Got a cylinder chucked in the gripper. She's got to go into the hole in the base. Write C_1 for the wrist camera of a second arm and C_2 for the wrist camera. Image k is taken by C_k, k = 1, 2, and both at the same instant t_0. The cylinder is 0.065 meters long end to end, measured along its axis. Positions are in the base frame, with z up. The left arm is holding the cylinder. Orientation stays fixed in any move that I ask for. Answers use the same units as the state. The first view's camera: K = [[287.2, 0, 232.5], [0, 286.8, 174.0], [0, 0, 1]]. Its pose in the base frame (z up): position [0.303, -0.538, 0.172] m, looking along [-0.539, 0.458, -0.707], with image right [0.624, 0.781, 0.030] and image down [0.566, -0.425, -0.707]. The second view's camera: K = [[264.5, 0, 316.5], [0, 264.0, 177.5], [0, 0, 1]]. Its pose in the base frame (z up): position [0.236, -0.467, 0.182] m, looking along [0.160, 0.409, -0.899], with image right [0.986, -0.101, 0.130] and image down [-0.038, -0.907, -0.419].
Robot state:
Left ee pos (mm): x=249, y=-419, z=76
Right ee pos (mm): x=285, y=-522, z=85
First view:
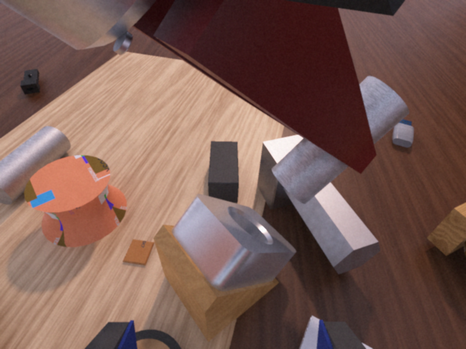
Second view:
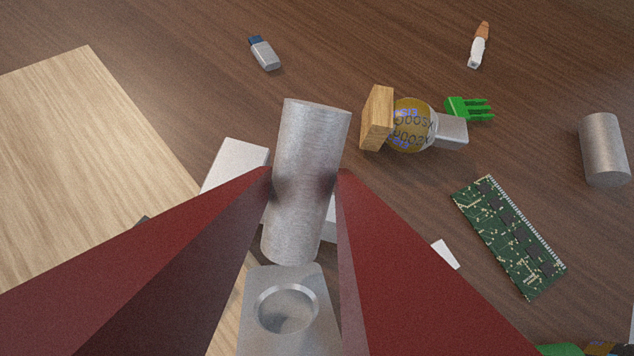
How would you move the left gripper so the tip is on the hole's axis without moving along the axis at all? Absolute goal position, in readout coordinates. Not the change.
x=247, y=-422, z=79

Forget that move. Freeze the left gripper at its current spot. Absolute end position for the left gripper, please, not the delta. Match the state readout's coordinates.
x=249, y=-419, z=76
